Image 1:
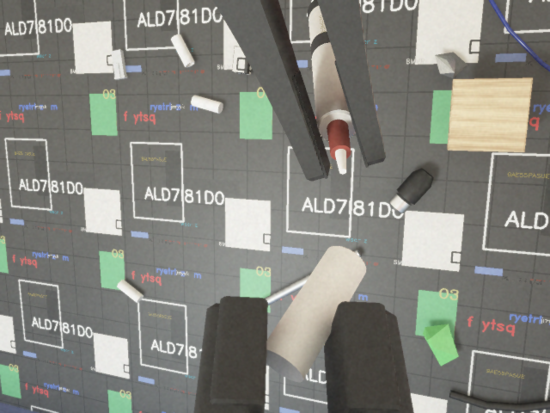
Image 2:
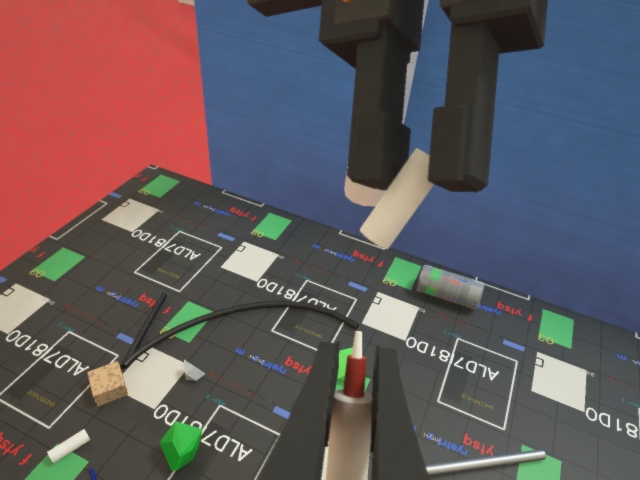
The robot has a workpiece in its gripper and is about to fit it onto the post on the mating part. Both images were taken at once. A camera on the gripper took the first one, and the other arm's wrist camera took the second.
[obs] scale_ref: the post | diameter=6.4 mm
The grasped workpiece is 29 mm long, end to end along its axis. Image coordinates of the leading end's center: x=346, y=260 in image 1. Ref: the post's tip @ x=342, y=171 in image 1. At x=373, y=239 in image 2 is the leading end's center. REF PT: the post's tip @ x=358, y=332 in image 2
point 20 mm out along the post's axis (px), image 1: x=350, y=229
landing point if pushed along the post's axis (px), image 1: x=337, y=176
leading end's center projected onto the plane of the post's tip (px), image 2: x=365, y=331
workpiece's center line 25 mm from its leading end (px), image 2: x=423, y=169

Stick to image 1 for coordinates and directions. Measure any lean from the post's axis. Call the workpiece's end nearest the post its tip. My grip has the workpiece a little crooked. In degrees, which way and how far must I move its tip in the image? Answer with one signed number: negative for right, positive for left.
31.3°

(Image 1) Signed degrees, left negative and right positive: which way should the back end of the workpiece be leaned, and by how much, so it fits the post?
+31.3°
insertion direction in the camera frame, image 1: [0.01, -0.75, 0.66]
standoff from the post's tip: 27.5 mm

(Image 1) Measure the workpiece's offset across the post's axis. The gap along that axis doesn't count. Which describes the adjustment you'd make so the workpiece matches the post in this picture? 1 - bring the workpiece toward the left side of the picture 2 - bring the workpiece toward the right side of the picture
2
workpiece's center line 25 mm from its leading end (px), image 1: x=291, y=349

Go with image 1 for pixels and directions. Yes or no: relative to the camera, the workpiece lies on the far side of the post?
Yes

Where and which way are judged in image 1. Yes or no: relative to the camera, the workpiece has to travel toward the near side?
Yes
